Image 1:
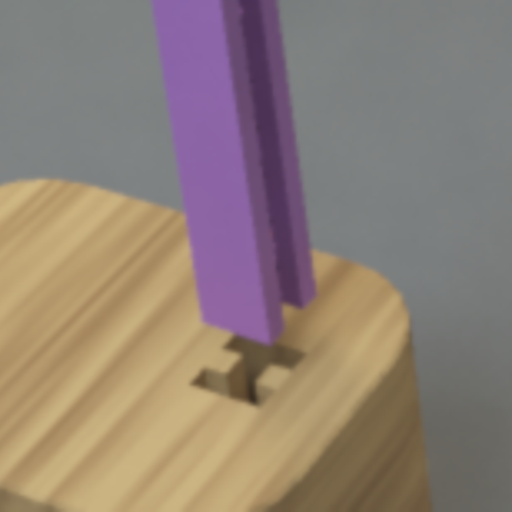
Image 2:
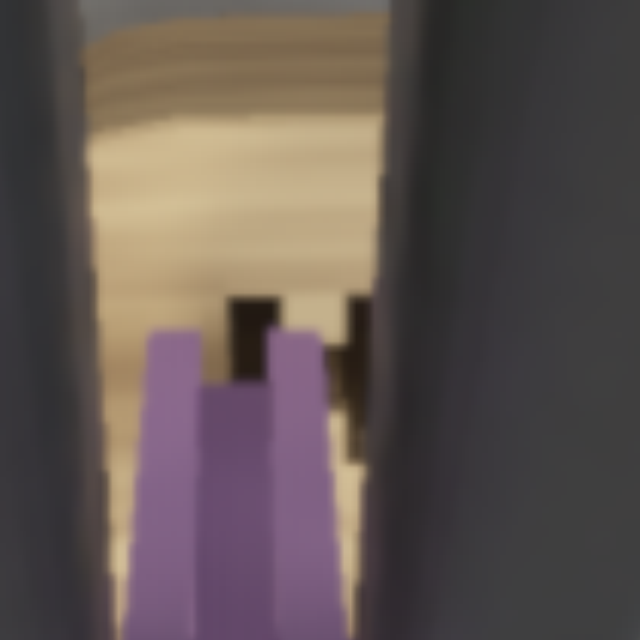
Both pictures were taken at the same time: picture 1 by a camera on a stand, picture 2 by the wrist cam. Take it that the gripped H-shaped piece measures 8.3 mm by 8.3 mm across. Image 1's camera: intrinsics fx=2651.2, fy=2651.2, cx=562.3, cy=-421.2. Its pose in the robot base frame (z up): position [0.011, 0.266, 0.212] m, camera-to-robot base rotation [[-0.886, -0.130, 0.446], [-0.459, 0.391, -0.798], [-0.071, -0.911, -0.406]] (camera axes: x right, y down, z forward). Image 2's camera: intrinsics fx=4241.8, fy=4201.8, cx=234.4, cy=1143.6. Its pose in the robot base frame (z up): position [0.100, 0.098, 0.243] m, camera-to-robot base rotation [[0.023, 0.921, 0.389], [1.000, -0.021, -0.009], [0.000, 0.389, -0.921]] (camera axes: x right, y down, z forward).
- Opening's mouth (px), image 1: (248, 368)
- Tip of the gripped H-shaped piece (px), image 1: (260, 312)
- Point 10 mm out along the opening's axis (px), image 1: (236, 288)
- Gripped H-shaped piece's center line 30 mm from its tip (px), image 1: (223, 62)
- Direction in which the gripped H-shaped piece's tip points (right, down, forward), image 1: [0.07, 0.91, 0.41]
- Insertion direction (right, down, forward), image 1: [0.07, 0.91, 0.41]
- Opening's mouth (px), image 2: (314, 380)
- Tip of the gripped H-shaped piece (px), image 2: (234, 412)
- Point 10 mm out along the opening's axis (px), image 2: (318, 426)
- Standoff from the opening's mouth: 3.8 mm
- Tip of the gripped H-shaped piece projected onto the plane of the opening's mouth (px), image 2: (234, 395)
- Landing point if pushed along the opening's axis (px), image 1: (264, 342)
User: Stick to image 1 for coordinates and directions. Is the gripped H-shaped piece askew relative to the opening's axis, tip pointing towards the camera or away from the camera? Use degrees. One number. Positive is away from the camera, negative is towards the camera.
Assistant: 0.0
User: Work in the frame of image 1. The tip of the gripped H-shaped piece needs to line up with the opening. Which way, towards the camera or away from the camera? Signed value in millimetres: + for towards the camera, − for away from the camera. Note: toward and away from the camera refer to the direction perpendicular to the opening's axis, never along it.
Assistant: 3.5
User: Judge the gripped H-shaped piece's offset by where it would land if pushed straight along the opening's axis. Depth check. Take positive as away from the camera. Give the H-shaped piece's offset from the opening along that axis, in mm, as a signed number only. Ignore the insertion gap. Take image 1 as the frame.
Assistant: +3.5
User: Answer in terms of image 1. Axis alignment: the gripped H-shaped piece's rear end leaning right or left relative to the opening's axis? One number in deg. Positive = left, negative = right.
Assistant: 0.0
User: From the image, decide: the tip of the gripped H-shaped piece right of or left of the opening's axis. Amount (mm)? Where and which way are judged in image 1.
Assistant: Right, 2.0 mm
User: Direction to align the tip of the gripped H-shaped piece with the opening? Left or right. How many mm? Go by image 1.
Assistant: Left, 2.0 mm
